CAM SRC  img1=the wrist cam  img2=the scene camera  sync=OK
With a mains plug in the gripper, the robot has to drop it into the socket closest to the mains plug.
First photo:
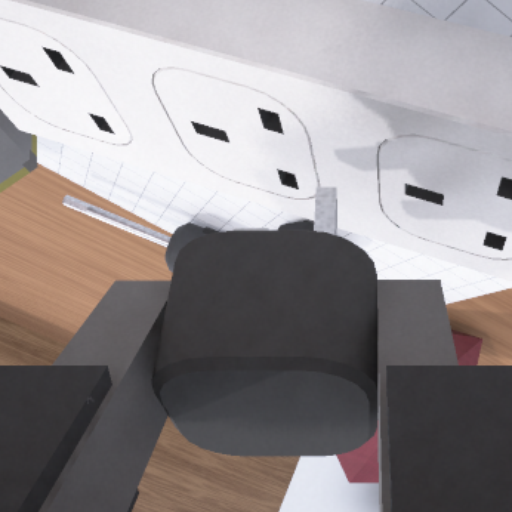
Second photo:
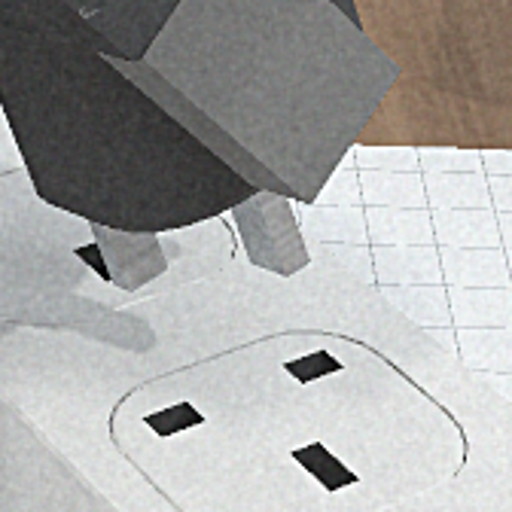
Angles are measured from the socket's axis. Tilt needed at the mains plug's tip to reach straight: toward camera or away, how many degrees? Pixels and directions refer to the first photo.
Toward, 21°
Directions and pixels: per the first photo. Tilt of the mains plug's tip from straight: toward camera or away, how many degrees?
Away, 21°
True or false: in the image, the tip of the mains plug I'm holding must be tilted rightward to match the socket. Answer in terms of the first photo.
True
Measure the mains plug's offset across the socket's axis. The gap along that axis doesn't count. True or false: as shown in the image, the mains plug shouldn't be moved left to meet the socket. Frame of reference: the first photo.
False
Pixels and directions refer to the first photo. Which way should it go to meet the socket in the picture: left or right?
Left
